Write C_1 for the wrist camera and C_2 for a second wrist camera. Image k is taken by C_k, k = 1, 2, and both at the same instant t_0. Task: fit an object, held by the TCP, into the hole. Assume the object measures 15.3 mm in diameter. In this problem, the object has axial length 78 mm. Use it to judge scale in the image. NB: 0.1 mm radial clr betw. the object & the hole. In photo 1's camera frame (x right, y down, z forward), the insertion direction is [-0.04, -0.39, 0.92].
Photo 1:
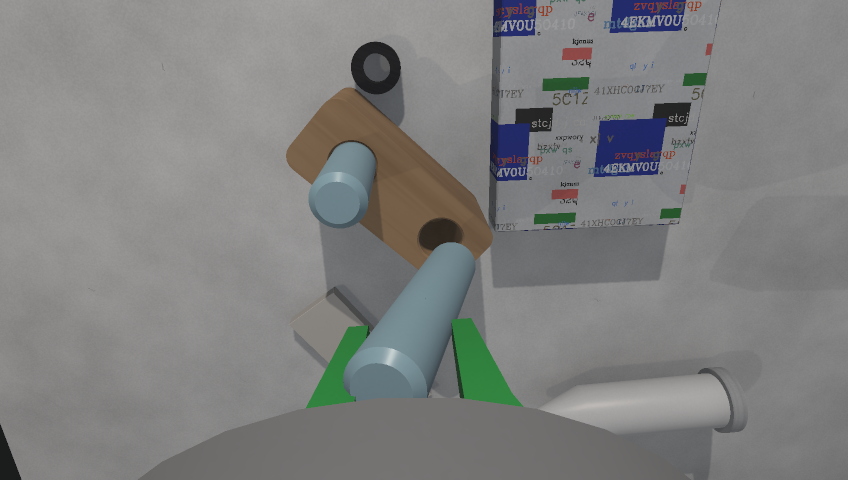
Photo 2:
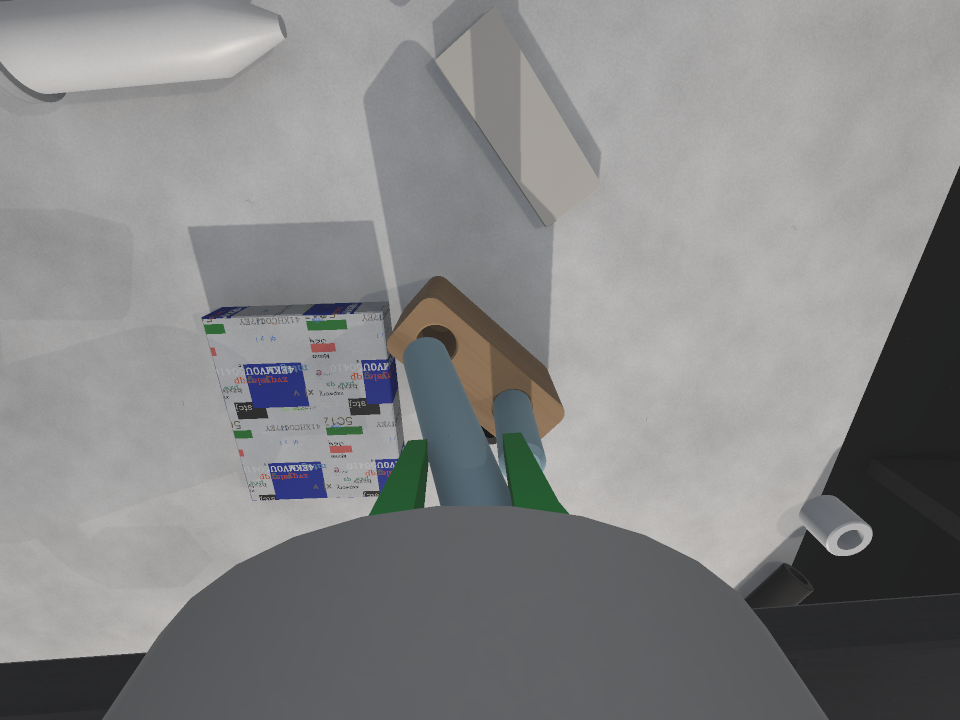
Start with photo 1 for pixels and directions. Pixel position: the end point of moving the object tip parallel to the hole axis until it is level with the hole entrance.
(448, 245)

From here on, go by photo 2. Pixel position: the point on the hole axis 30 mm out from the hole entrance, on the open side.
(429, 377)

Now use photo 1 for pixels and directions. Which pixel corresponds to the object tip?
(453, 263)

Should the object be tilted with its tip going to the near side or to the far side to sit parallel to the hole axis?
Near side

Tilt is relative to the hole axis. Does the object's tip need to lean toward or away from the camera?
It needs to lean toward the camera.

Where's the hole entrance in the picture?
(440, 239)

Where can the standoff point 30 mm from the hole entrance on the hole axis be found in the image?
(448, 279)

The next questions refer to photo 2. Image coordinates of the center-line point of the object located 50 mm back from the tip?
(458, 451)

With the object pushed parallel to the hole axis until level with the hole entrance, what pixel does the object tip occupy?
(428, 339)

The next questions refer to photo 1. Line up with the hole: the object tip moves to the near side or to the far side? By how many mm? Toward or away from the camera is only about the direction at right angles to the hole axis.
Near side, 2.6 mm

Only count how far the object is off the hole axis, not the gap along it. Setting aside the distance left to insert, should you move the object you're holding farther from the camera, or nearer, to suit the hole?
Nearer

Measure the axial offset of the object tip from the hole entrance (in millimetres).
15.0 mm

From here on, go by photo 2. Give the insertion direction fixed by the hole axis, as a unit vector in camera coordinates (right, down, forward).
[-0.02, -0.38, 0.93]

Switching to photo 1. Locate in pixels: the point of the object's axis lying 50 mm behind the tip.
(418, 326)

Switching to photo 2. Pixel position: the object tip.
(424, 354)

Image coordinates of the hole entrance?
(435, 344)

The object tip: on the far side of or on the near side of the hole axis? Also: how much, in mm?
Near side, 1.3 mm

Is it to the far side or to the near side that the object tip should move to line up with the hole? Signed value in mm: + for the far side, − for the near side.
+1.3
